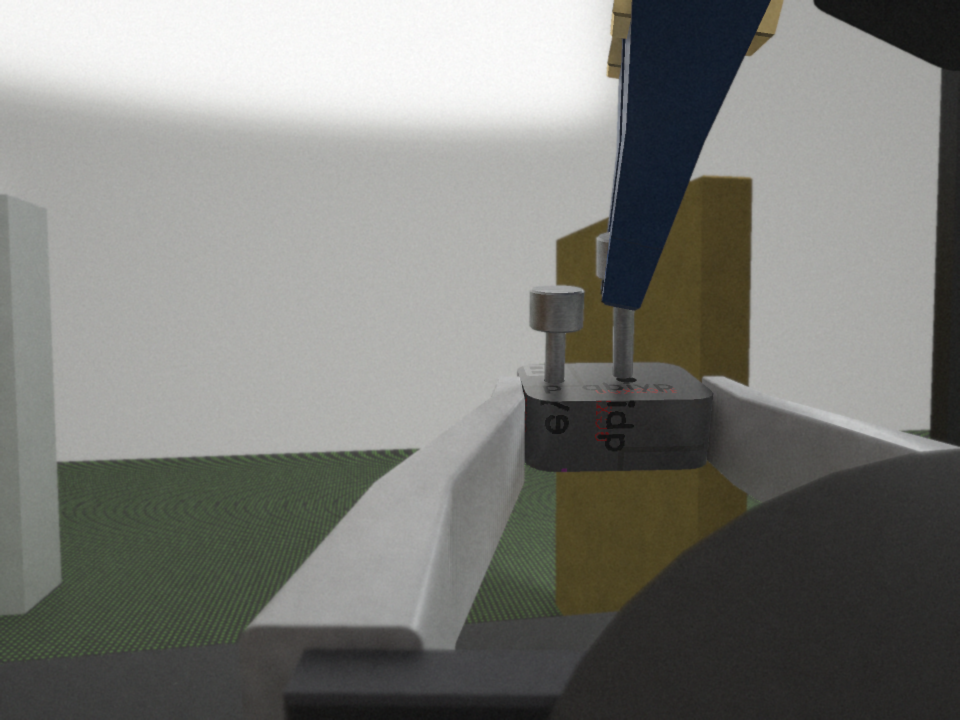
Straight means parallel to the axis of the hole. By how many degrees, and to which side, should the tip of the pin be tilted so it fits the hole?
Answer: 2.0° to the left
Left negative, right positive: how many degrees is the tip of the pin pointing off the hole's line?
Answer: 2.0°
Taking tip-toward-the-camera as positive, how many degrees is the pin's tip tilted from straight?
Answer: -6.6 degrees
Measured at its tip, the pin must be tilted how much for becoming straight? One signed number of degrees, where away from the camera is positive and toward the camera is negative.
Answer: -6.6°
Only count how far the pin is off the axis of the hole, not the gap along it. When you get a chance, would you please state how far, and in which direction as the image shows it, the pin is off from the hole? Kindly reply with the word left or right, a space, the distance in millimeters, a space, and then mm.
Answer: left 1.0 mm
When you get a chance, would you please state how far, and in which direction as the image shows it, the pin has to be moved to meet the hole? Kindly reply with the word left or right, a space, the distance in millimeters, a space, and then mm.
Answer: right 1.0 mm
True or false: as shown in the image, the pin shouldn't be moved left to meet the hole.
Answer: True
